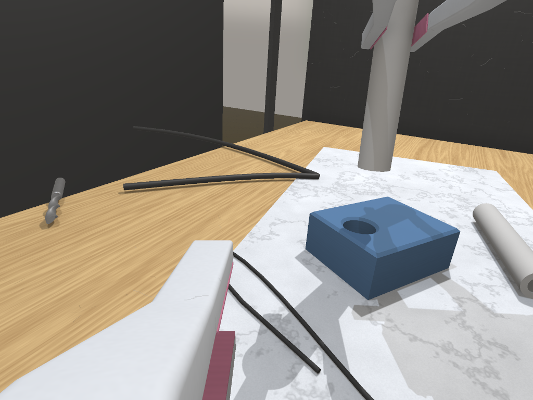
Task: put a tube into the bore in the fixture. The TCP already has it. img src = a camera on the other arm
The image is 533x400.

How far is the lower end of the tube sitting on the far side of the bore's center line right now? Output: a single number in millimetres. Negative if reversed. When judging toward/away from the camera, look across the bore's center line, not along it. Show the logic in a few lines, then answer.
Tip at [373, 168], bore at [359, 225]
Gap along the axis ≈ 38.1 mm
Pushed straight in, it lands at [363, 223]
Its miss has a component of 2.5 px farther from the camera
Scale that way ≈ 0.64 px/mm
Offset = 2.5 / 0.64 = 3.9 mm
=> 3.9

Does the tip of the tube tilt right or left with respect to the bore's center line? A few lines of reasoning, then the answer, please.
Tip at [373, 168]
50 mm back along its center line: [386, 82]
If it were straight, that would be at [390, 83]
The difference has a component of 3.3 px left
At about 1.84 px/mm, that's 3.3 / 1.84 = 1.8 mm
Its rear end leans asin(1.8 / 50) = 2° that way, so its tip points right
=> Right

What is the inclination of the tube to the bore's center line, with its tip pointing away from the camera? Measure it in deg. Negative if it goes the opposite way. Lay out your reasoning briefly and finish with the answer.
If it were straight, the tube would be seen about 74° from end-on
It's seen about 79° from end-on
Its rear end leans 79 - 74 = 5° farther from the camera, so its tip points closer to the camera
=> -5

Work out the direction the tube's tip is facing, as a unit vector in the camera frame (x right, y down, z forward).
[-0.05, 0.95, 0.30]

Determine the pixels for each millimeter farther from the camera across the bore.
0.6
